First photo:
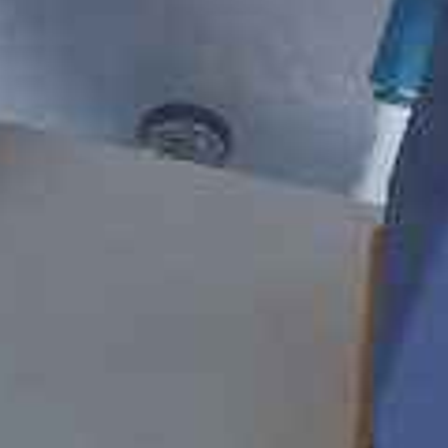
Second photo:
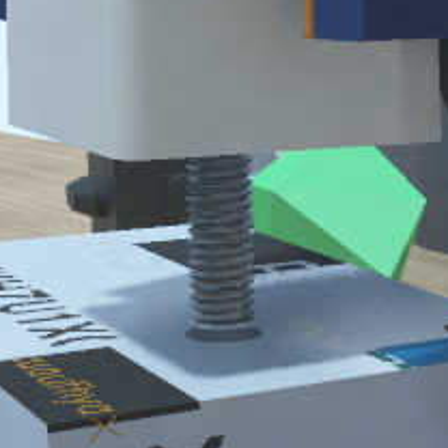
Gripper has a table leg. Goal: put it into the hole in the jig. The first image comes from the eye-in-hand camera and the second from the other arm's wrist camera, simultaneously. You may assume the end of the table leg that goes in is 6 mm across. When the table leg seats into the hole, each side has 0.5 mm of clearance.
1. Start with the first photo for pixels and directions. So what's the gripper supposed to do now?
It's lined up and straight, so slide it straight in.
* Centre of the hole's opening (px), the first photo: (185, 140)
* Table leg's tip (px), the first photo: (183, 149)
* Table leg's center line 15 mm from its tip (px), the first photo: (160, 298)
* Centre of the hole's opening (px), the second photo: (223, 333)
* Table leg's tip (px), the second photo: (223, 322)
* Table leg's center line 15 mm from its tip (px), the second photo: (218, 153)
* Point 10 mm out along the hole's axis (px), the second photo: (220, 222)
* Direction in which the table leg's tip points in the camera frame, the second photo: [-0.01, 0.94, 0.33]
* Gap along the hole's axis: 1.0 mm
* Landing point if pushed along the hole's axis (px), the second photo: (223, 333)
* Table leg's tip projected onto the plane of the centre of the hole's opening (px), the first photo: (184, 140)
